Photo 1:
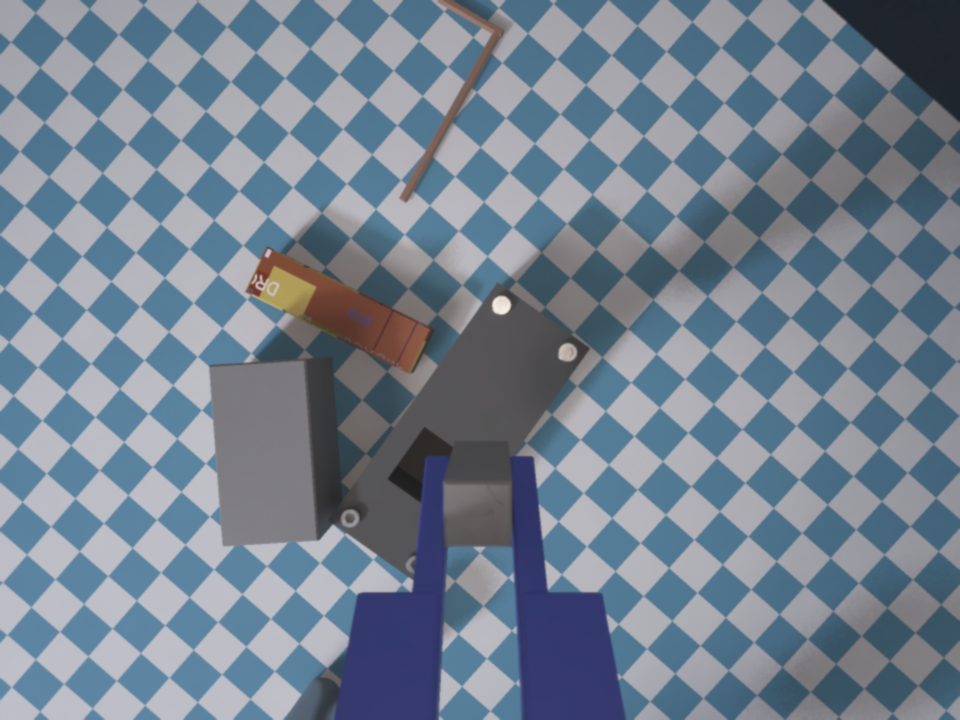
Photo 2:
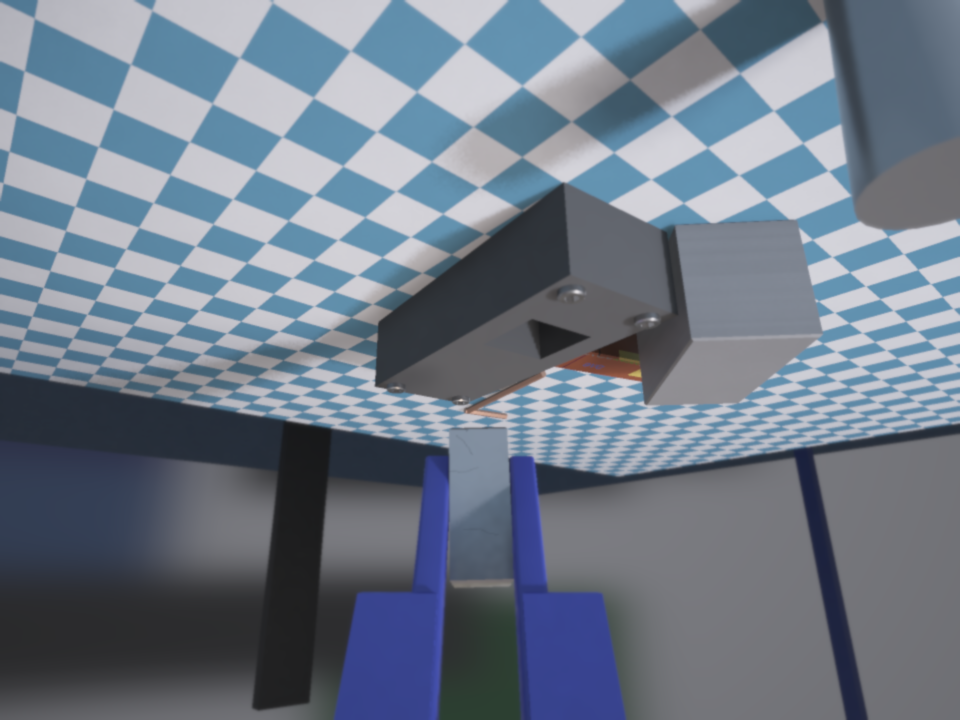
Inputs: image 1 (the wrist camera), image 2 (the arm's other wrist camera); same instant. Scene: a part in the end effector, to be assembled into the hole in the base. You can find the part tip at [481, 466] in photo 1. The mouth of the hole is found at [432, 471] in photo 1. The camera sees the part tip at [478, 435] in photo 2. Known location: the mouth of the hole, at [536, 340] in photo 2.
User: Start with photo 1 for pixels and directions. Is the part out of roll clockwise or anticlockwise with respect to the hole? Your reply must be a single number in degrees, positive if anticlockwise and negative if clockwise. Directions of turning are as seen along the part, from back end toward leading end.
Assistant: 35
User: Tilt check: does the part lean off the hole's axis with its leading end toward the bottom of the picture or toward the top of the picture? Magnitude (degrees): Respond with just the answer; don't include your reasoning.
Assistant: 4° up
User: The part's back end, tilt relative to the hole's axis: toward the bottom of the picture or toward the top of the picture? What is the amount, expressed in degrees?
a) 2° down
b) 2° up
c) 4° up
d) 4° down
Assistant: d
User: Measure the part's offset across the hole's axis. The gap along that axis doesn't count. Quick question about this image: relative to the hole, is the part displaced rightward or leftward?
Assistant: It's displaced rightward.
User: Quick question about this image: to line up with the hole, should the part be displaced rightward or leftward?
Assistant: It should be displaced leftward.
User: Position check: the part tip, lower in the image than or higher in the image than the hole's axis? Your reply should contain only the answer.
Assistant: higher
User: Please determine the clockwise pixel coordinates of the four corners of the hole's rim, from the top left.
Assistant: [424, 426], [477, 464], [439, 516], [387, 479]
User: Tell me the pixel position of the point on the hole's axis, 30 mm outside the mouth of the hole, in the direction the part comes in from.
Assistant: [422, 494]
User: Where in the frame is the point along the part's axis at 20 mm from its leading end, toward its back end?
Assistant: [479, 488]
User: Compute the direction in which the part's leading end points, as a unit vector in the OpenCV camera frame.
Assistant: [0.03, -0.10, 0.99]
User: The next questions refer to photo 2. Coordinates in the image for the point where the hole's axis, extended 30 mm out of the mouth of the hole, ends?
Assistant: [541, 447]
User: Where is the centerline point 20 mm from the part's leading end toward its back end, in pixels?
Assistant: [480, 509]
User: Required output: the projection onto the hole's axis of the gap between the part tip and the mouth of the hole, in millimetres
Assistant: 25
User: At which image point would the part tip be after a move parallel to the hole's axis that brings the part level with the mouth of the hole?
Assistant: [477, 350]
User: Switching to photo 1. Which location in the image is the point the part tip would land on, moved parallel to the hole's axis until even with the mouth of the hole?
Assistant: [482, 451]
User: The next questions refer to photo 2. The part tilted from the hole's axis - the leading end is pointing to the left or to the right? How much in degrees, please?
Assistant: 1° left
